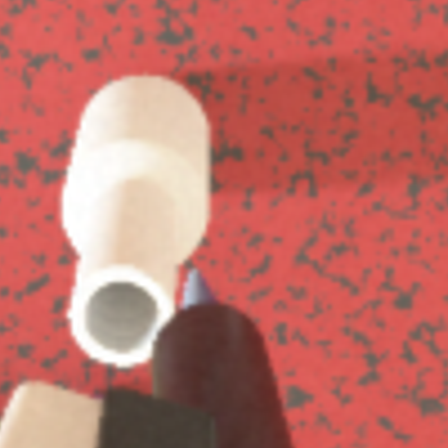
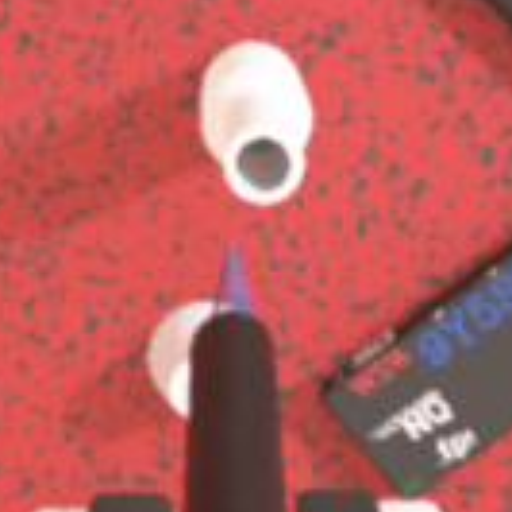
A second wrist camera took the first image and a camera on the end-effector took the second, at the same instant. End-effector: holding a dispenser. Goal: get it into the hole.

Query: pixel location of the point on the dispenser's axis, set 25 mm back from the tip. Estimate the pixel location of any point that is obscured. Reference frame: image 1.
[205, 338]
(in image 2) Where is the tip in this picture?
[230, 248]
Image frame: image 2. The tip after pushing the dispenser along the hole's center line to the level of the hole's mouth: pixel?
[229, 233]
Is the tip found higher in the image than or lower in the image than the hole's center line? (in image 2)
lower
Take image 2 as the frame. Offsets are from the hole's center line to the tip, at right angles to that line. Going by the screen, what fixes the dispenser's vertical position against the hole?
Bring it higher
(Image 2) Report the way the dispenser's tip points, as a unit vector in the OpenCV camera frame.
[0.04, -0.34, 0.94]
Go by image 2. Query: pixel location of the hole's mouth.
[263, 165]
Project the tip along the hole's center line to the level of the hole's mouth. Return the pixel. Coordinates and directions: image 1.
[196, 248]
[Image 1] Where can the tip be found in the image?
[195, 275]
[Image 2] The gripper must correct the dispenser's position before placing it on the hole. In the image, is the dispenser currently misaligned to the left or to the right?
To the left
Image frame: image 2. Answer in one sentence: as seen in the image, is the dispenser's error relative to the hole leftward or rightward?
Its error is leftward.
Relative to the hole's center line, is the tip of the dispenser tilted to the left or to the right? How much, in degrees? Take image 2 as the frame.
0°
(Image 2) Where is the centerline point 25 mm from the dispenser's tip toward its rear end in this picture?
[231, 325]
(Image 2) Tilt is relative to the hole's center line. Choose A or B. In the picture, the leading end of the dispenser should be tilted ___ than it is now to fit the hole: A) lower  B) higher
A
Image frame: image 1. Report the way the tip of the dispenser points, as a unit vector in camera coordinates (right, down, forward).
[-0.01, -0.11, 0.99]
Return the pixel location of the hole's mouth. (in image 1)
[122, 317]
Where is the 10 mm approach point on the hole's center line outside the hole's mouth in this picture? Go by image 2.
[265, 179]
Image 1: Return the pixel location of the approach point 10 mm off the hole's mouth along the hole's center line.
[117, 352]
